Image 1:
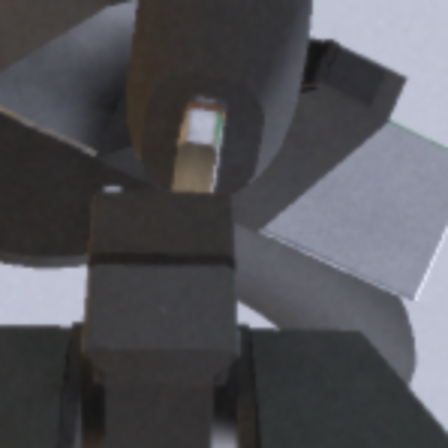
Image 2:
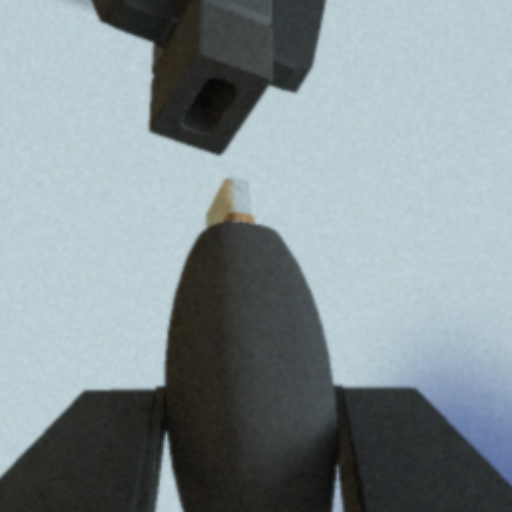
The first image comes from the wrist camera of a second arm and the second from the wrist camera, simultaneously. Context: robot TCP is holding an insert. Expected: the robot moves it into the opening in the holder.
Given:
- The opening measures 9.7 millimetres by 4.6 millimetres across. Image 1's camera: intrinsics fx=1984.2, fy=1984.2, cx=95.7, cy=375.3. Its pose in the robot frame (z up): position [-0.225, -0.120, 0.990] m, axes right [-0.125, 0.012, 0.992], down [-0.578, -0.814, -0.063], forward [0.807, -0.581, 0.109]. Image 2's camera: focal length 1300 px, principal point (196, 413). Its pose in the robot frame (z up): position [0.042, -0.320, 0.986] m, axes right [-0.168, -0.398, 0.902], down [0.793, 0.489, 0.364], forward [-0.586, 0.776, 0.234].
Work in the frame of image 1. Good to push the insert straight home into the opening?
No. Tilt the insert's rear end 5° to the left, pivoting on its tip. Turn it 6° clockwise, as seen from its rear end. Shift the insert 2.5 mm to the left. Then slide it straight in.
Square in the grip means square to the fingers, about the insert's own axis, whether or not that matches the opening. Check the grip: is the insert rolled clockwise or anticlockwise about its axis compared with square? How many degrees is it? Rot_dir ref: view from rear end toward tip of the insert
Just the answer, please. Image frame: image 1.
Clockwise, 21°
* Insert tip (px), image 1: (193, 183)
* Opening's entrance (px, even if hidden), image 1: (162, 275)
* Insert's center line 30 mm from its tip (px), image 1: (221, 35)
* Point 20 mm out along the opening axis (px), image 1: (164, 154)
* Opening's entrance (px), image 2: (209, 106)
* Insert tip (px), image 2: (227, 199)
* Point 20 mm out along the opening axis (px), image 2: (207, 222)
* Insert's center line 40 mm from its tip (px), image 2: (256, 481)
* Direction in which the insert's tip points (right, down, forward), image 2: [-0.07, -0.86, 0.51]
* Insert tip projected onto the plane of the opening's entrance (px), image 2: (228, 111)
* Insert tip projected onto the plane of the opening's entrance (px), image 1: (193, 279)
